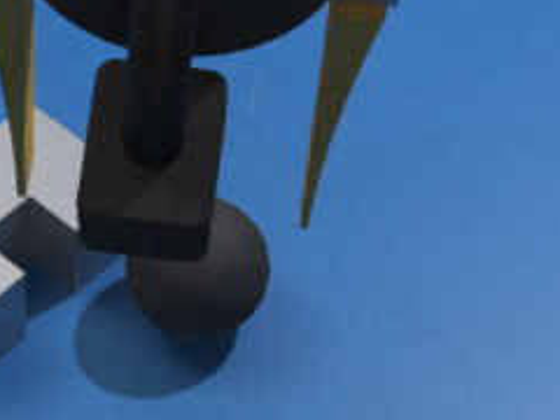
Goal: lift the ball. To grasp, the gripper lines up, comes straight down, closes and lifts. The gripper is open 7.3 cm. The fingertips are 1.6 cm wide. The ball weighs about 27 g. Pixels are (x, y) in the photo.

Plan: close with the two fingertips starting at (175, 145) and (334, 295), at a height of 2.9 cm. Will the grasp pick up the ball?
No
